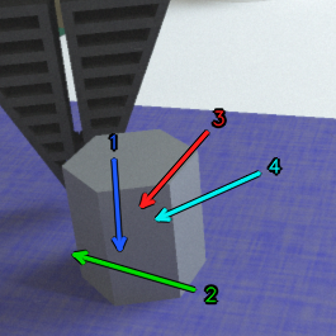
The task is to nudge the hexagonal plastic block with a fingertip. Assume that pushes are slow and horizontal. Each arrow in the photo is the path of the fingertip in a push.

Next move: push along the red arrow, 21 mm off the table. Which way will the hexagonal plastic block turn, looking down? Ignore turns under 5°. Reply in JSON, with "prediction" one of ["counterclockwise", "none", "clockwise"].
{"prediction": "none"}
